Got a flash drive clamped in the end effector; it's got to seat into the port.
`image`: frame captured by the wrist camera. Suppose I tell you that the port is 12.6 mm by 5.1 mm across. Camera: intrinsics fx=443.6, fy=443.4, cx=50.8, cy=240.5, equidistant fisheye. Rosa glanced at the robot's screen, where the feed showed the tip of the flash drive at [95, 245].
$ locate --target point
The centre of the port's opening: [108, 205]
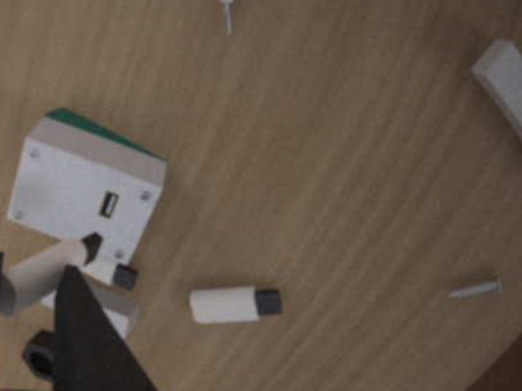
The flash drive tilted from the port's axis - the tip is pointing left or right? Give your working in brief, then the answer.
Tip at [95, 245]
30 mm back along its center line: [38, 277]
If it were straight, that would be at [76, 298]
The difference has a component of 43.2 px left
At about 3.01 px/mm, that's 43.2 / 3.01 = 14.4 mm
Its tail end leans asin(14.4 / 30) = 29° that way, so its tip points right
Answer: right

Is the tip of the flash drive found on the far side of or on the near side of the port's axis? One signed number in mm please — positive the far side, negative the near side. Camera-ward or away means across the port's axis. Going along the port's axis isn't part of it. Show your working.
Tip at [95, 245], port at [108, 205]
Gap along the axis ≈ 29.9 mm
Pushed straight in, it lands at [109, 206]
Its miss has a component of 1.1 px to the far side
Scale that way ≈ 1.96 px/mm
Offset = 1.1 / 1.96 = 0.6 mm
Answer: 0.6

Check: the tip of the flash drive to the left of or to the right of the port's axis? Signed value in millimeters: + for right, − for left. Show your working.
Tip at [95, 245], port at [108, 205]
Gap along the axis ≈ 29.9 mm
Pushed straight in, it lands at [109, 206]
Its miss has a component of 1.3 px right
Scale that way ≈ 2.3 px/mm
Offset = 1.3 / 2.3 = 0.6 mm
Answer: 0.6

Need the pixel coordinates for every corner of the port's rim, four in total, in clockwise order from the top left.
[107, 191], [118, 195], [109, 218], [98, 214]

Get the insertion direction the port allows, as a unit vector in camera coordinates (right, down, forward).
[0.28, -0.56, 0.78]
